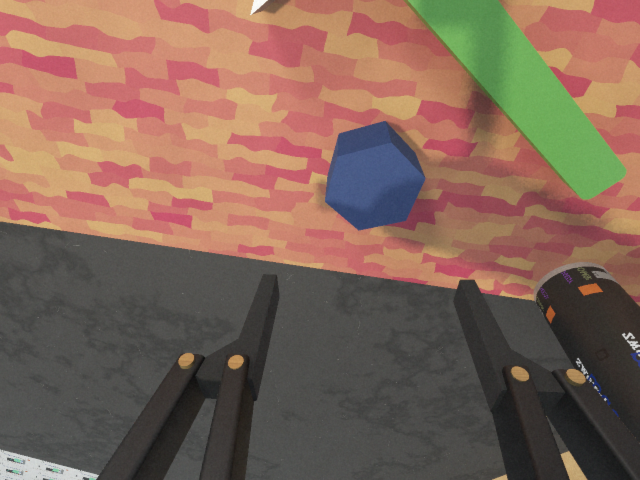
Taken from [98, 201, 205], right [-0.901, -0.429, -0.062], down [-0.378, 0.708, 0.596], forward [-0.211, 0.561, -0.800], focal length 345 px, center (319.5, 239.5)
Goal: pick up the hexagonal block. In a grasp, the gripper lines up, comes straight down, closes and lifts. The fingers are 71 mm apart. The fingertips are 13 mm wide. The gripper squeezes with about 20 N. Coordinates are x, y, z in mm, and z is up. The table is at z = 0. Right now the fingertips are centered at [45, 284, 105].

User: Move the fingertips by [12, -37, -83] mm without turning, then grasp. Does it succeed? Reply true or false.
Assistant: false
